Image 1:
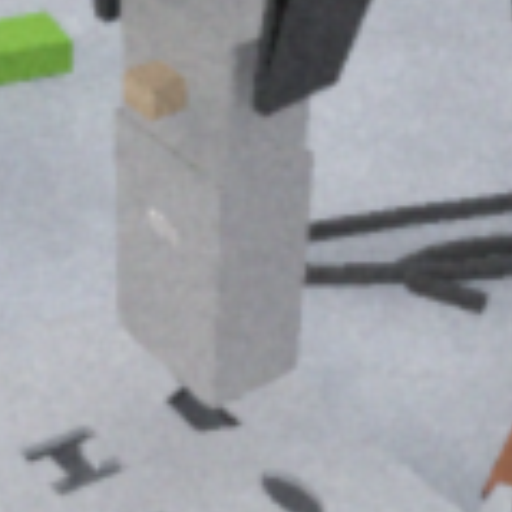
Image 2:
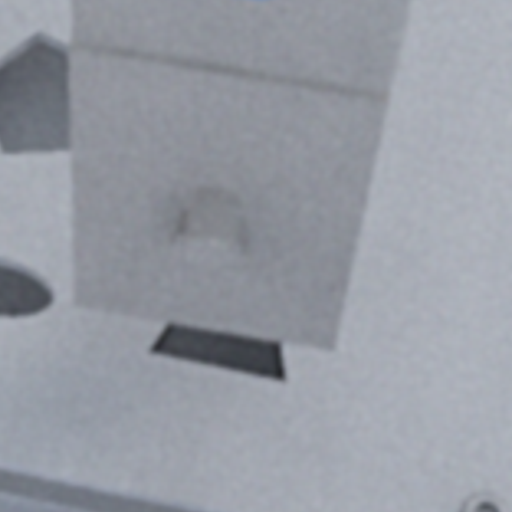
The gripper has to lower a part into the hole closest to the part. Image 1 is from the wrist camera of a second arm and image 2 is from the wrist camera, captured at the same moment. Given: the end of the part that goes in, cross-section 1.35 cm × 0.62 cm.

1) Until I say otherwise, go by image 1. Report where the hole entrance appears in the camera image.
(199, 409)
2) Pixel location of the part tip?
(204, 385)
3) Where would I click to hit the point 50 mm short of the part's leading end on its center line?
(212, 133)
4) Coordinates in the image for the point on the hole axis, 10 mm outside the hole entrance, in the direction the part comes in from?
(201, 362)
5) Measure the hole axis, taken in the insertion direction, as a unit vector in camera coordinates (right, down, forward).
[0.01, 0.79, 0.61]
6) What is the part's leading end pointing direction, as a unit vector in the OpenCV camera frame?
[0.03, 0.75, 0.66]
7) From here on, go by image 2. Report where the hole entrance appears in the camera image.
(224, 336)
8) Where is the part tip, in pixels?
(213, 301)
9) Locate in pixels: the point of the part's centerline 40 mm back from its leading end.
(237, 72)
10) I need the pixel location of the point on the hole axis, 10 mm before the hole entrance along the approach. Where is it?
(232, 294)
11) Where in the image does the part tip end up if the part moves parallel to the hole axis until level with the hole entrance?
(208, 328)
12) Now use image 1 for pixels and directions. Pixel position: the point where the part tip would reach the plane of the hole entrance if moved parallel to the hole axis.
(202, 415)
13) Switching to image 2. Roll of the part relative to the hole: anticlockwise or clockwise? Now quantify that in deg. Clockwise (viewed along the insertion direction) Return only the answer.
Anticlockwise, 2°
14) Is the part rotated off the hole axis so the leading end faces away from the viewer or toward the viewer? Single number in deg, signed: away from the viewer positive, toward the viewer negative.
-3
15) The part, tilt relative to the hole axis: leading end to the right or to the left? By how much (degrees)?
Right, 2°
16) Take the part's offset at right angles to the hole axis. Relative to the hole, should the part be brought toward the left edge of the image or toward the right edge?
It should be brought toward the right edge.
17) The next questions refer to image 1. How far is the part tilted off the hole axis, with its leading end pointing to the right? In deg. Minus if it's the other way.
+1
